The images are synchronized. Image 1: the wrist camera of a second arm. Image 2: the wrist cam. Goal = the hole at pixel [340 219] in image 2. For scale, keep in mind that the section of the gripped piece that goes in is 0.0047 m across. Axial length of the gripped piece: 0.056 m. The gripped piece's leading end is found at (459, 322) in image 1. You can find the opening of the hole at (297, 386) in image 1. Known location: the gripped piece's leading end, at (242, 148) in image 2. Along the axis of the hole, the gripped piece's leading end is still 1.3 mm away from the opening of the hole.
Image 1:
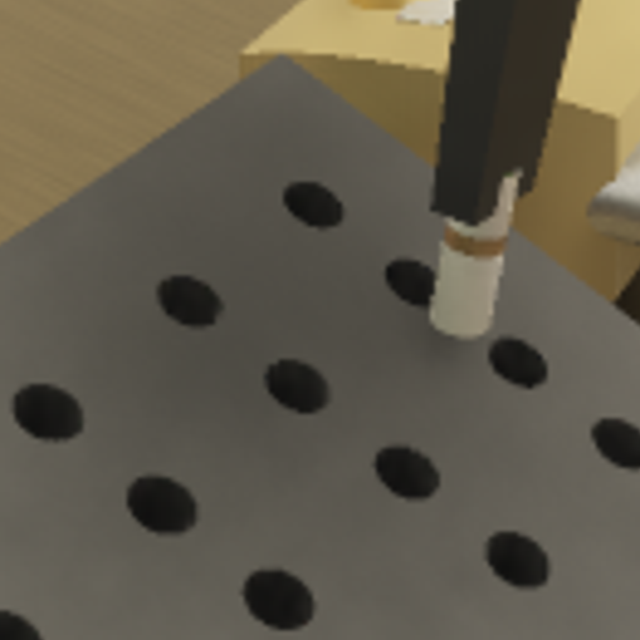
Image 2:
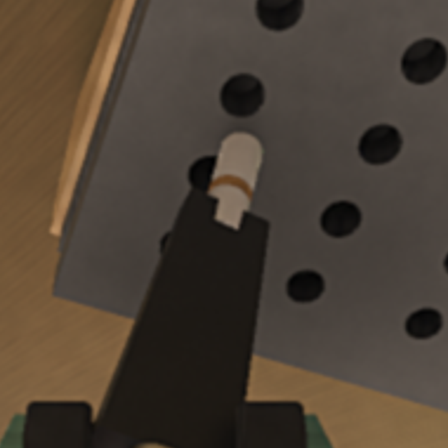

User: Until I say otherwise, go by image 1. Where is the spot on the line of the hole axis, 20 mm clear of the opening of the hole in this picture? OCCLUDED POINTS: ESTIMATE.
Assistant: (404, 192)

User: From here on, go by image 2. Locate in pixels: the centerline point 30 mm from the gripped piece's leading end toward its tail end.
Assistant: (187, 356)

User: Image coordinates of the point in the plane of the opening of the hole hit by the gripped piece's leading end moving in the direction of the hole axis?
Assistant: (241, 143)

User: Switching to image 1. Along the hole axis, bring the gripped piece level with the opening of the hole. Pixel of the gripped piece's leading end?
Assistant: (452, 334)

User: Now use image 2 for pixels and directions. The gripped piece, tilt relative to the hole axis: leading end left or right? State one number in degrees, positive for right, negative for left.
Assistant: 16

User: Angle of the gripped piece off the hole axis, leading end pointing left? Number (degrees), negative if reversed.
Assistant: -16

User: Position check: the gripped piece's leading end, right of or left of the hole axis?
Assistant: left

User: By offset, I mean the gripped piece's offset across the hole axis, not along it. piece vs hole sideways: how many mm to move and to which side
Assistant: 10 mm, right

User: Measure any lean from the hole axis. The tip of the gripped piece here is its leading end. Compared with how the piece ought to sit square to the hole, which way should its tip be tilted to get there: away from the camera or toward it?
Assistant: Away from the camera

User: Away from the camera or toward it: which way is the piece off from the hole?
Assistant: toward

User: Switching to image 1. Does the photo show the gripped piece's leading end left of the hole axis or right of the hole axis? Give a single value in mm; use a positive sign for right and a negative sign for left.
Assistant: 8

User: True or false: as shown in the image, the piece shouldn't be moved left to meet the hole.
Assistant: False

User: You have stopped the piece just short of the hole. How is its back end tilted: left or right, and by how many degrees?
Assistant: Left, 17°

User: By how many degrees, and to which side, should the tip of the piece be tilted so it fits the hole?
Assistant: 17° to the left
